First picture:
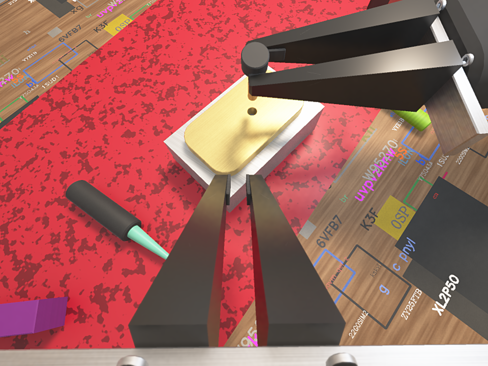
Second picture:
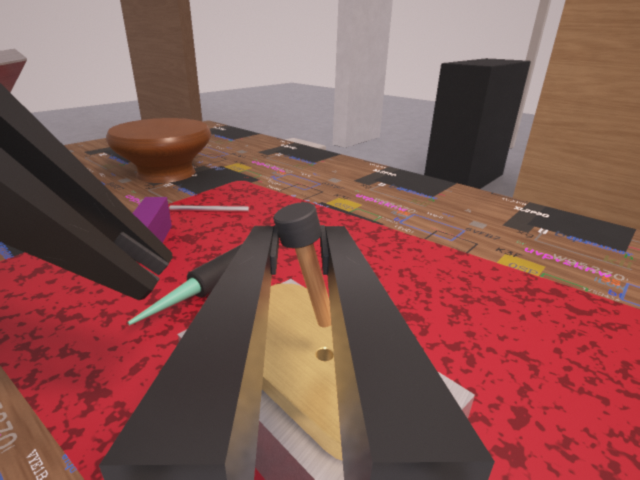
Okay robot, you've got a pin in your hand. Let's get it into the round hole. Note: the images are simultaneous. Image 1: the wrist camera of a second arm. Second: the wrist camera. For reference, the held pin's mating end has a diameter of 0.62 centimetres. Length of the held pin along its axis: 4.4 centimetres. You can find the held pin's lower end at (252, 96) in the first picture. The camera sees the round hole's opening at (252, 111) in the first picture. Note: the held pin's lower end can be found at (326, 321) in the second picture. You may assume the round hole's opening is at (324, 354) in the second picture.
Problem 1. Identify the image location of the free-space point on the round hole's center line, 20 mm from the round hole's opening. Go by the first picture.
(252, 91)
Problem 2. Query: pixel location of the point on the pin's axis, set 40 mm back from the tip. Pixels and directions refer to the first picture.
(254, 59)
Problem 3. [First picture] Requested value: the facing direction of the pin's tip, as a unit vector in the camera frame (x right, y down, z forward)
[0.01, 0.10, 1.00]
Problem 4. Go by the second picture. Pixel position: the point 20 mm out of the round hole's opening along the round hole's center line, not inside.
(326, 311)
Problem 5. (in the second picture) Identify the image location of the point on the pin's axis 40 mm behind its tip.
(297, 222)
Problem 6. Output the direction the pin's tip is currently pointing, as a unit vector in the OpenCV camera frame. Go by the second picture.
[0.24, 0.86, 0.46]
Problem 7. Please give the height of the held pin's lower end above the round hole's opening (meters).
0.0156 m
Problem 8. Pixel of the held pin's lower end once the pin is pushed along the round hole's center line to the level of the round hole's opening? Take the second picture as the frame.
(324, 354)
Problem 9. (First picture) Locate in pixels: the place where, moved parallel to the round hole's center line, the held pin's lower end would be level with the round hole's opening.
(252, 111)
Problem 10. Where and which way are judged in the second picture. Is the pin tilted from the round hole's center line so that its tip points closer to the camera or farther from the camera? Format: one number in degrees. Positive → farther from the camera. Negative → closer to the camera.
+1
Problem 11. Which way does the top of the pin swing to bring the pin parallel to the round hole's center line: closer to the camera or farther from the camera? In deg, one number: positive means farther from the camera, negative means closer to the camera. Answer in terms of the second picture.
+1
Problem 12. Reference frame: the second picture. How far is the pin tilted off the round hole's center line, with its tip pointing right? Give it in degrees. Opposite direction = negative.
+15
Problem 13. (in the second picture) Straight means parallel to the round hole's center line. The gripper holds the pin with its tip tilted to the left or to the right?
The tip is tilted to the right.
